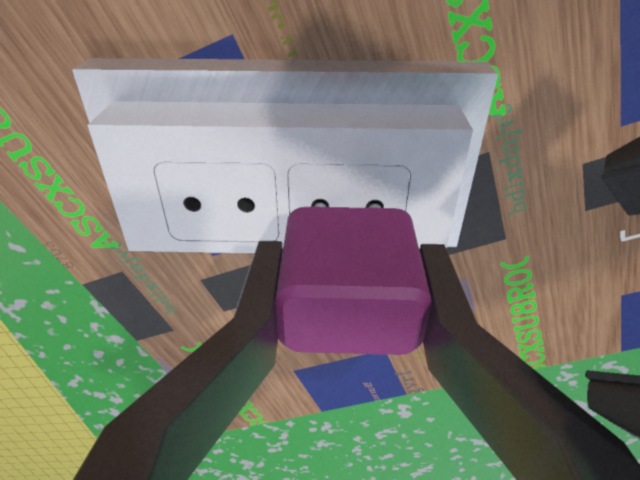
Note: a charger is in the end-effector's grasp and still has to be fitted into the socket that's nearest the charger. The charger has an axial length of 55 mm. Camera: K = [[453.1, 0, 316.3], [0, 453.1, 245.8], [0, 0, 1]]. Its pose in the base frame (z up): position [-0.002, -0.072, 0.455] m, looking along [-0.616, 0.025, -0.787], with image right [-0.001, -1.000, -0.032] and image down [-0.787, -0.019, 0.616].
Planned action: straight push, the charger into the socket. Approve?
Yes. It's lined up and straight, so slide it straight in.

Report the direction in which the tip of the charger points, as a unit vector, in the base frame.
[0.00, 0.00, -1.00]

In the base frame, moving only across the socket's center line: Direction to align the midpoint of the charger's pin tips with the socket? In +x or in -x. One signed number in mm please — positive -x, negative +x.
-0.4

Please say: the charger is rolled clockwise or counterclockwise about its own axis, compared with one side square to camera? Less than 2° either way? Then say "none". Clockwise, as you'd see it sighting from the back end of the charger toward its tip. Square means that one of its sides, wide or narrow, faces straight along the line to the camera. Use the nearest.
Clockwise
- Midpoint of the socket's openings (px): (347, 206)
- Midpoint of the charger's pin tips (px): (347, 208)
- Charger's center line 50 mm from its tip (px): (351, 313)
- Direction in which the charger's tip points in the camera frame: [0.03, -0.62, 0.79]
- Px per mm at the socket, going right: 2.9

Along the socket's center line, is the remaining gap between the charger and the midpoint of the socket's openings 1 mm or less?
Yes
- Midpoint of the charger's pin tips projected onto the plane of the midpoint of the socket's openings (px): (347, 207)
